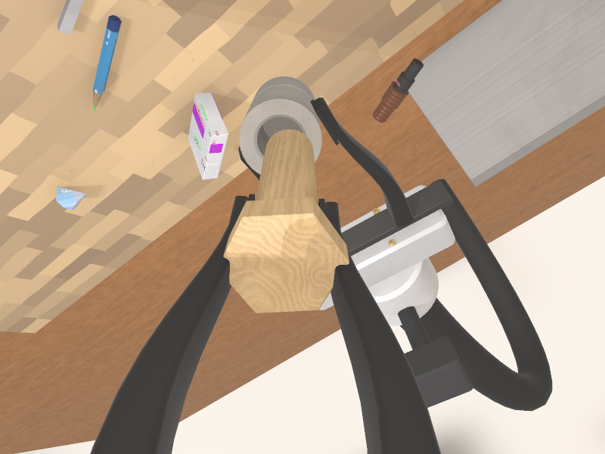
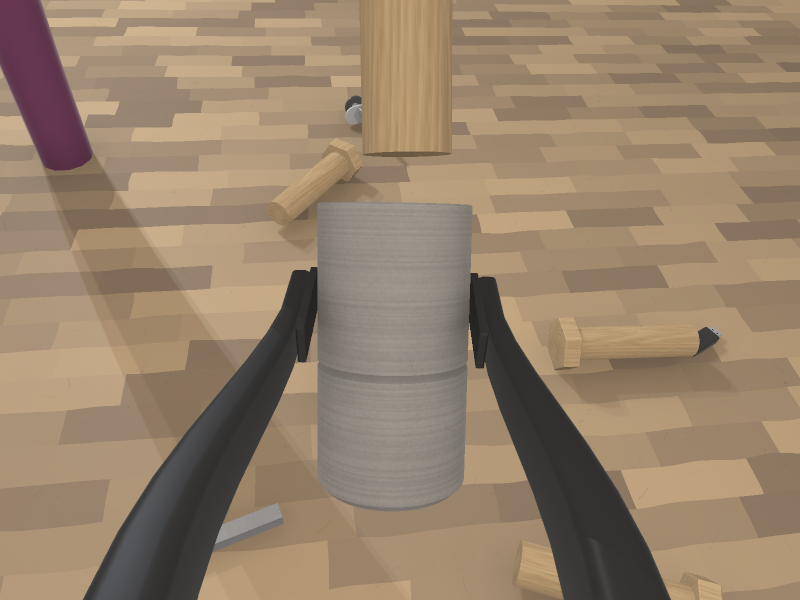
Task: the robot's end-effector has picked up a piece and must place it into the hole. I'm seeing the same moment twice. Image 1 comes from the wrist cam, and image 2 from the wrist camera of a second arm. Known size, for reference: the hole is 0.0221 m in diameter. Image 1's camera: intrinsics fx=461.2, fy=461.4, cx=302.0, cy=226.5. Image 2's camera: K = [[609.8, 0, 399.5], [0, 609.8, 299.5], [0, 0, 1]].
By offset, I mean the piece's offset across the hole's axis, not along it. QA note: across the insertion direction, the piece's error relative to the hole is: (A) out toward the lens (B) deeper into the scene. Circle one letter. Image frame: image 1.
B
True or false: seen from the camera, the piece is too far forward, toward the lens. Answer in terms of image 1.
False
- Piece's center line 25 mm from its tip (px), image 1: [288, 174]
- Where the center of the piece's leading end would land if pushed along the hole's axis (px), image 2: [406, 204]
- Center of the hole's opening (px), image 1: [280, 141]
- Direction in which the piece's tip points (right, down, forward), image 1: [0.00, -0.48, 0.88]
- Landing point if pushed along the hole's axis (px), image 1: [289, 145]
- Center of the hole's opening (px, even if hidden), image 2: [395, 204]
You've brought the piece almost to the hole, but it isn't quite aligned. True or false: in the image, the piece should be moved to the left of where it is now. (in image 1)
True
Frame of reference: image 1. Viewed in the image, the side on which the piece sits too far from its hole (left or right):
Right
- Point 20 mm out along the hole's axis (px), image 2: [396, 121]
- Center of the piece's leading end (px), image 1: [289, 152]
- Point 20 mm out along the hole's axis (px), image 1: [278, 154]
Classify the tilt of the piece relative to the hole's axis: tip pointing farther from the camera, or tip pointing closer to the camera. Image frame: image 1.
Closer
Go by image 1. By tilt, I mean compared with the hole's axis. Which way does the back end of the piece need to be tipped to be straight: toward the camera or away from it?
The back end needs to be tipped toward the camera.
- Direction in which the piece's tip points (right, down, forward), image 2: [0.01, 0.98, 0.17]
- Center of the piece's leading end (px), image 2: [407, 154]
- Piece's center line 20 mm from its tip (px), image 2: [406, 67]
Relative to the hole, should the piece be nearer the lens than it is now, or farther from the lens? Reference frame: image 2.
Farther
